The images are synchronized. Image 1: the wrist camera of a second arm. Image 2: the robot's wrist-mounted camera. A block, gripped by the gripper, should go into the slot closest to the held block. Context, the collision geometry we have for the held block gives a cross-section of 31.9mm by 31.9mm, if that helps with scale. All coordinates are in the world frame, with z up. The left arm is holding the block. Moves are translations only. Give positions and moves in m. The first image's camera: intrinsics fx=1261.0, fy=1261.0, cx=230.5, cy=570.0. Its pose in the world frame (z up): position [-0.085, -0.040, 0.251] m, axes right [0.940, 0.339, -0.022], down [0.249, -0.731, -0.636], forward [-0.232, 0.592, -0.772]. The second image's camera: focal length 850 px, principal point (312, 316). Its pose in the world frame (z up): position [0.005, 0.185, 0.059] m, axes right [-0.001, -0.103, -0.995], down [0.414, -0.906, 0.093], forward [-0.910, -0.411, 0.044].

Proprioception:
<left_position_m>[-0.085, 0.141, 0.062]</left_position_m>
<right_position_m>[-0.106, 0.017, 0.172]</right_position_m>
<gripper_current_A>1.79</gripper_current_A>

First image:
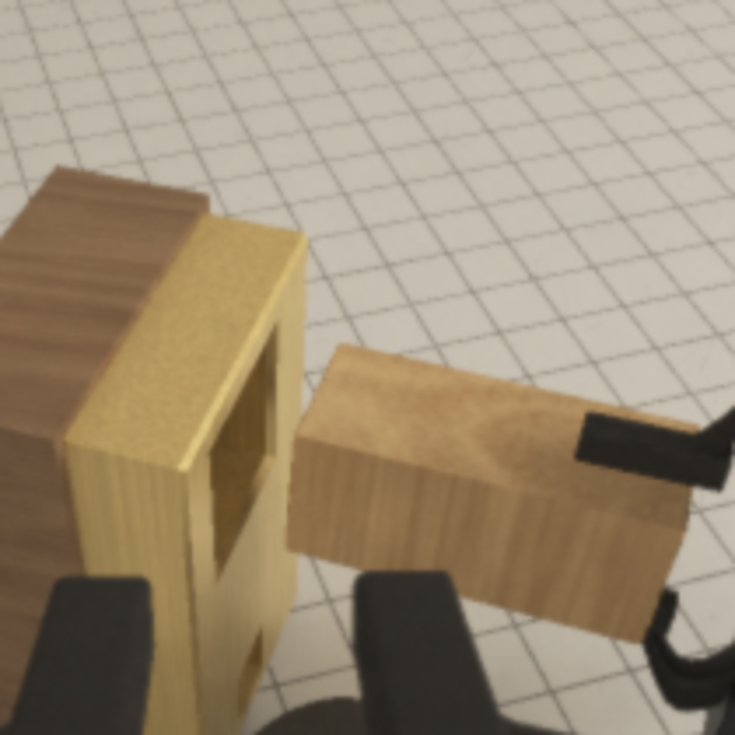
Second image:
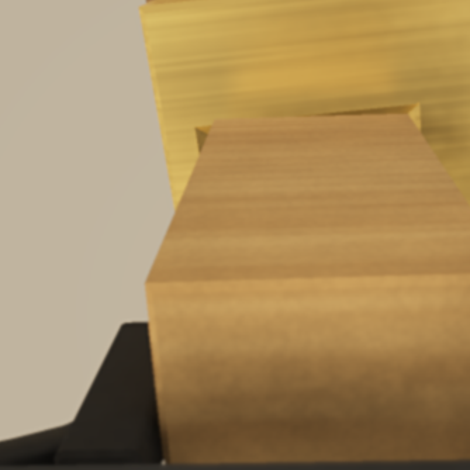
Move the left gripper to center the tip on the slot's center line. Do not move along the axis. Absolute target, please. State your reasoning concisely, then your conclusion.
Now at [-0.085, 0.141, 0.062]
Move by [0.000, -0.007, 0.000]
x: -0.085 + 0.000 = -0.085
y: 0.141 - 0.007 = 0.134
z: 0.062 + 0.000 = 0.062
So: [-0.085, 0.134, 0.062]

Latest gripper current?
1.79 A
